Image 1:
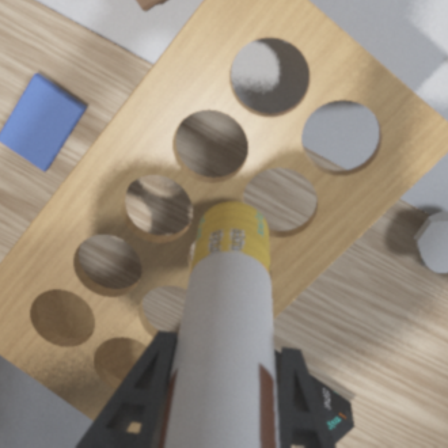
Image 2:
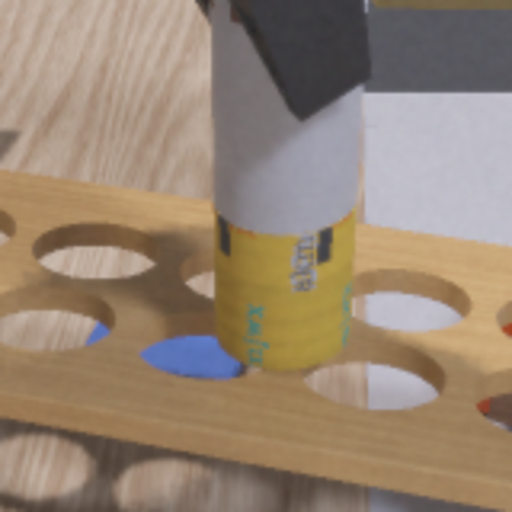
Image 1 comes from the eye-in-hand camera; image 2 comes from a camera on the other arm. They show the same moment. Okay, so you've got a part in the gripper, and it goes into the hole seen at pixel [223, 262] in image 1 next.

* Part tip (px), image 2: [282, 333]
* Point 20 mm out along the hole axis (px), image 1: [212, 309]
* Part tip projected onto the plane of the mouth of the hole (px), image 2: [281, 342]
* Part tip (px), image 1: [233, 230]
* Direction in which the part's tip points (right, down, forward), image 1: [0.02, -0.38, 0.92]
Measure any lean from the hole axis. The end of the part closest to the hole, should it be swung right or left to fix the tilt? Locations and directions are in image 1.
It should be swung right.
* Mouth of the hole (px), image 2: [205, 344]
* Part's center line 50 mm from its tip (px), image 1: [221, 410]
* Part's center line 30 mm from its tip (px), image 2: [286, 126]
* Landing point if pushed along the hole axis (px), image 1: [234, 228]
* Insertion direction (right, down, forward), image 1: [0.09, -0.26, 0.96]
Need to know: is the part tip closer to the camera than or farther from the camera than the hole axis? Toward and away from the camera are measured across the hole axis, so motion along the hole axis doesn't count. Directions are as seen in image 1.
Closer
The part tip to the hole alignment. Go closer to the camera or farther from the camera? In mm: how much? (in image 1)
Farther, 10.5 mm
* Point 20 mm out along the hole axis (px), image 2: [216, 203]
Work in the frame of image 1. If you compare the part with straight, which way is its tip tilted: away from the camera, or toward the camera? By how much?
Toward the camera, 6.3 degrees
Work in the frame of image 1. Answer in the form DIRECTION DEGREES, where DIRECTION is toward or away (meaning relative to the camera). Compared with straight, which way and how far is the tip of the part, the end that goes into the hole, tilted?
toward 6.3
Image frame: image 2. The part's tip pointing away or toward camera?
away
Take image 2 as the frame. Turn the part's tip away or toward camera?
toward
